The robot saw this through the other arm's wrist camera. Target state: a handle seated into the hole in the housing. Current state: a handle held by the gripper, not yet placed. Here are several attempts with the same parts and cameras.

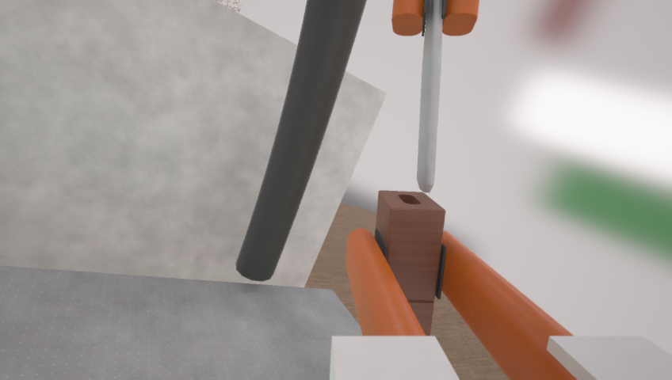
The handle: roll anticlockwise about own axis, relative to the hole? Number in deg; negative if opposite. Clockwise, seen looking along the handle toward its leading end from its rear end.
0
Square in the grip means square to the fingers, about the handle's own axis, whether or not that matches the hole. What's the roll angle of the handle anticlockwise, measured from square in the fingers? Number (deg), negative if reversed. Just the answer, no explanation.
15
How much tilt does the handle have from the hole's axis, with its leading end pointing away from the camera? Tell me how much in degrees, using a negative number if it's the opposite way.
1

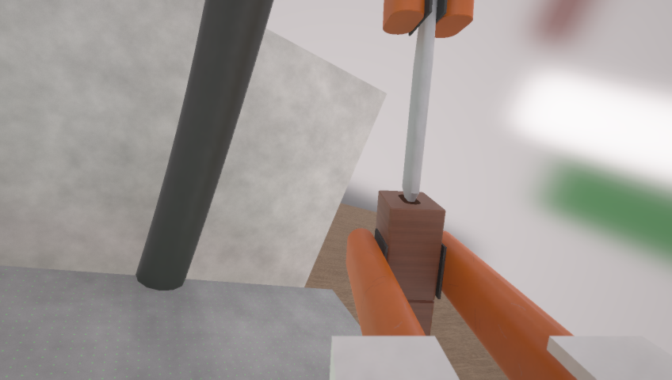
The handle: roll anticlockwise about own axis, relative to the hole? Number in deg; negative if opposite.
0
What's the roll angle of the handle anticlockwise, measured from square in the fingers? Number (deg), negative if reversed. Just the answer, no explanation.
-5
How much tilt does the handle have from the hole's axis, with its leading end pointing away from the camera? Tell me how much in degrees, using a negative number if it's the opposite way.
0

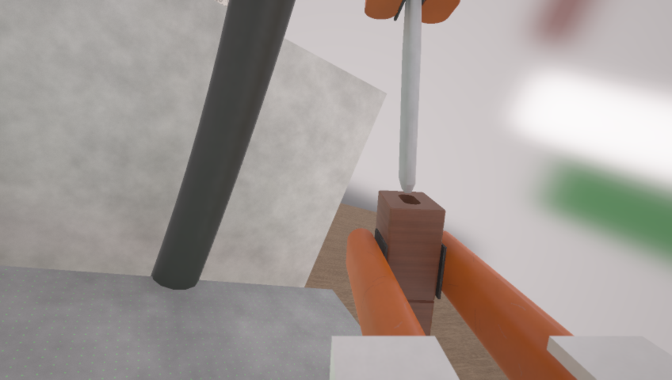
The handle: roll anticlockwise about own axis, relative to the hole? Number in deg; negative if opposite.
-1
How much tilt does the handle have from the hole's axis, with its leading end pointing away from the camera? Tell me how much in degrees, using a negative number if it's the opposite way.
4
